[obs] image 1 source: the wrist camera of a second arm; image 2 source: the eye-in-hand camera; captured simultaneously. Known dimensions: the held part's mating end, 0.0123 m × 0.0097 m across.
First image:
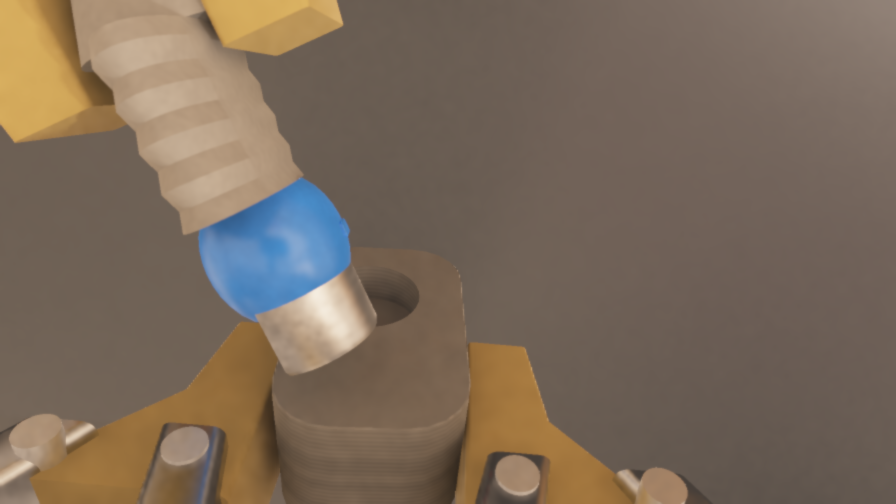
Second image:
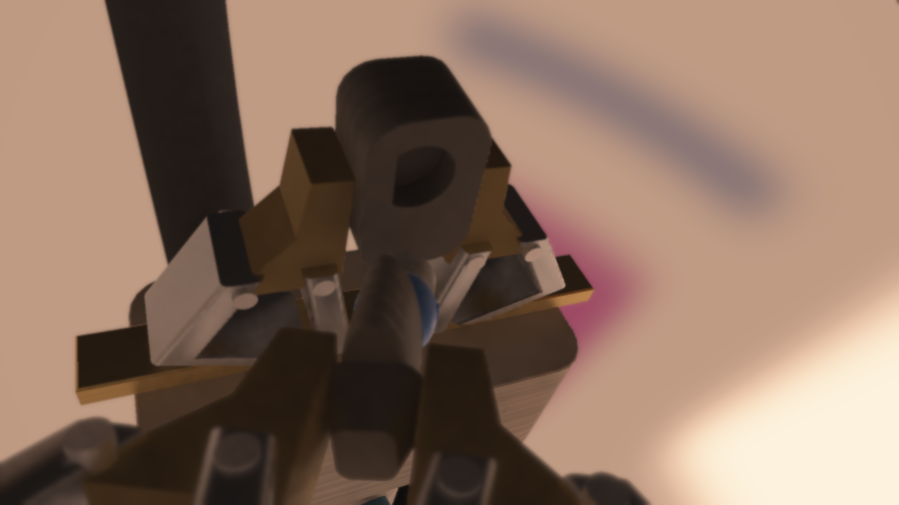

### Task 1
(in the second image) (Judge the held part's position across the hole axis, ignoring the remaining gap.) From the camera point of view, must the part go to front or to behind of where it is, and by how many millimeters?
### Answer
To front, 15.7 mm
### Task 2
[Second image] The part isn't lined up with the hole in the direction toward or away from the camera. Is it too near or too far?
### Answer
Too far
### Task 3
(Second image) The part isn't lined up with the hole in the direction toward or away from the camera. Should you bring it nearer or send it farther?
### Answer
Nearer
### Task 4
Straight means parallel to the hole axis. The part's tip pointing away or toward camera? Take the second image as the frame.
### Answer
away
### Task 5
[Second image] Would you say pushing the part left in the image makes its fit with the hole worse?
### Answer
Yes
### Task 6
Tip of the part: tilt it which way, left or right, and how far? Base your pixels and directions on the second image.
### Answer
17.4° to the left
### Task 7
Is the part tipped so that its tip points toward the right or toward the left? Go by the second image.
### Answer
Its tip points toward the right.
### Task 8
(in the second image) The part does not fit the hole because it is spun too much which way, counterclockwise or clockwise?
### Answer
counterclockwise
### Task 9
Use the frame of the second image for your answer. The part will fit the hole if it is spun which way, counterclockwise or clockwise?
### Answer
clockwise
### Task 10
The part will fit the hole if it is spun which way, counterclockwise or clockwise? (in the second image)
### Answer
clockwise
